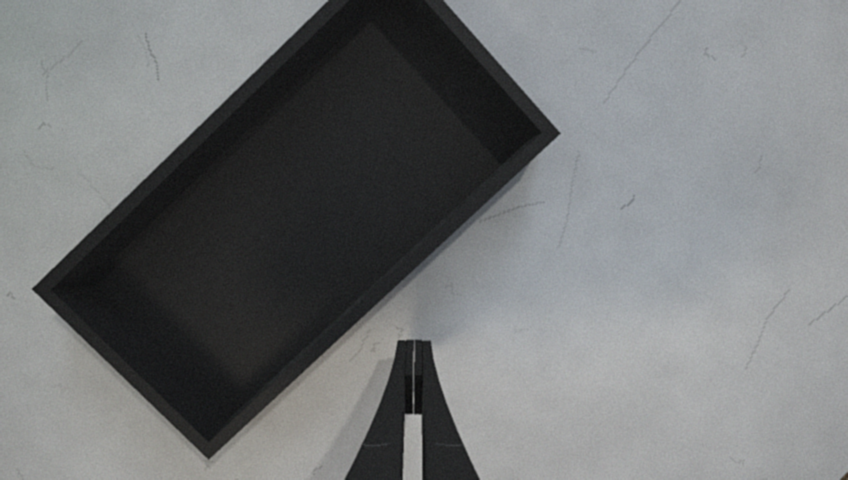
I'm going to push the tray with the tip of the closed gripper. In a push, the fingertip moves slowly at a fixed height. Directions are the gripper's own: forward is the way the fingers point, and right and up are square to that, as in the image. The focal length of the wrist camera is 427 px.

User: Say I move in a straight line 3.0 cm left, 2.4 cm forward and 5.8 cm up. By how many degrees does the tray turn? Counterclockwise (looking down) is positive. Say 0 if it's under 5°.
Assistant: 29
